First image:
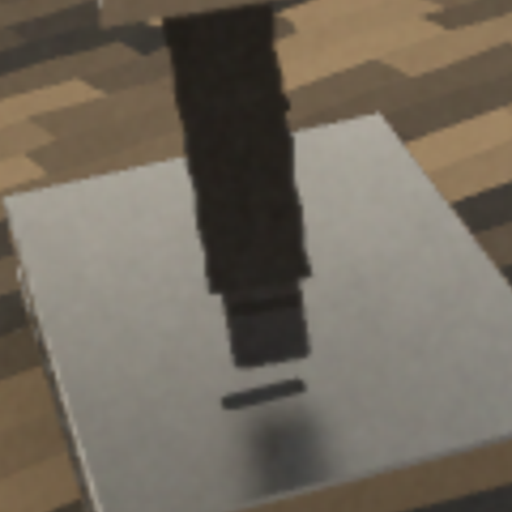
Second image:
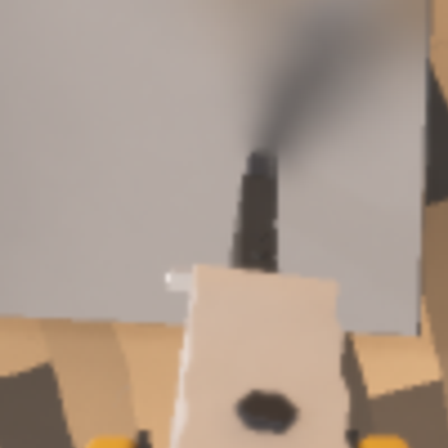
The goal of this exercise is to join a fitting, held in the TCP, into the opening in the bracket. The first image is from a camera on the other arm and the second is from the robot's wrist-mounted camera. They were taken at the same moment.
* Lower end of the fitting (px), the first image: (272, 357)
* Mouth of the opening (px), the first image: (263, 394)
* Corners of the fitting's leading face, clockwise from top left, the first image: (232, 357), (309, 344), (312, 357), (234, 371)
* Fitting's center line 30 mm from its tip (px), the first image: (228, 83)
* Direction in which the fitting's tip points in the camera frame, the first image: [0.10, 0.88, 0.46]
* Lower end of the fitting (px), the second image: (254, 183)
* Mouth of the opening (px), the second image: (263, 184)
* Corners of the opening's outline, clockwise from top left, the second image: (249, 149), (277, 150), (276, 219), (249, 218)
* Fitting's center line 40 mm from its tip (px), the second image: (250, 375)
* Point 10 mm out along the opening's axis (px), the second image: (253, 221)
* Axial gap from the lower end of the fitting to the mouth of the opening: 3.3 mm
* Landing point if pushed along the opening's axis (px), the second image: (257, 172)
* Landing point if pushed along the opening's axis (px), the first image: (276, 387)

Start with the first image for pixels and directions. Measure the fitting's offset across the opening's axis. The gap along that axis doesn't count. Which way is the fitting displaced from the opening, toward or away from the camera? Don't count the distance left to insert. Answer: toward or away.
away

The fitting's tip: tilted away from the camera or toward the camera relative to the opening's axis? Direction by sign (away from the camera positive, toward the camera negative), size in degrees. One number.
5.8

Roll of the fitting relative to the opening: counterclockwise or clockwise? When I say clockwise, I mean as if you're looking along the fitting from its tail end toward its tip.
Clockwise

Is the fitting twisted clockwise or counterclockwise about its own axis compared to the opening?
Clockwise

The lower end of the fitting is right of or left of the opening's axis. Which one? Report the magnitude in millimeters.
Right, 1.3 mm

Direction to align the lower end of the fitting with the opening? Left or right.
Left
